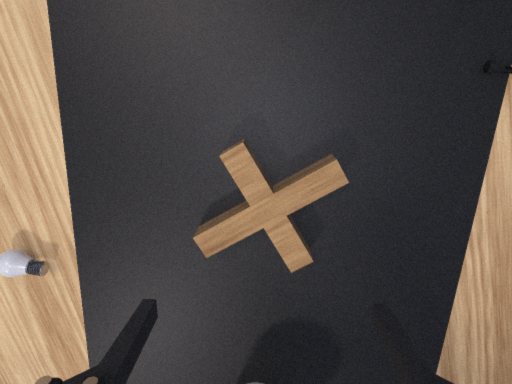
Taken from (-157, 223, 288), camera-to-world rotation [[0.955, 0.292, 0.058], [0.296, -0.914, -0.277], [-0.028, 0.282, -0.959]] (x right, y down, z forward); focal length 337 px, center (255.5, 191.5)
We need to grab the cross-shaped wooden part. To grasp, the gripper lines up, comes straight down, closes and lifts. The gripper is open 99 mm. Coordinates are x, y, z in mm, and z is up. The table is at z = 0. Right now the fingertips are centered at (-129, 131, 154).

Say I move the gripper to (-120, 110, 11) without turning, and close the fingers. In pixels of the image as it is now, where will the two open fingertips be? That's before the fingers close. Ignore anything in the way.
(211, 231) and (323, 233)

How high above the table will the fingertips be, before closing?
11 mm

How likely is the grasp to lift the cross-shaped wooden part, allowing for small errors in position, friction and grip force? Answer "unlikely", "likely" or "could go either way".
unlikely

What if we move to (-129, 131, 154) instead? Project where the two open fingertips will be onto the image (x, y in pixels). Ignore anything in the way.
(155, 308) and (371, 312)

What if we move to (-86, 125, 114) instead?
(246, 294) and (415, 297)

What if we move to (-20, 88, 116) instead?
(330, 375) and (491, 379)

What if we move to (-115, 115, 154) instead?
(177, 342) and (385, 347)

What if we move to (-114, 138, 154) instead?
(191, 304) and (409, 308)

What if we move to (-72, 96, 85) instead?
(255, 310) and (398, 313)
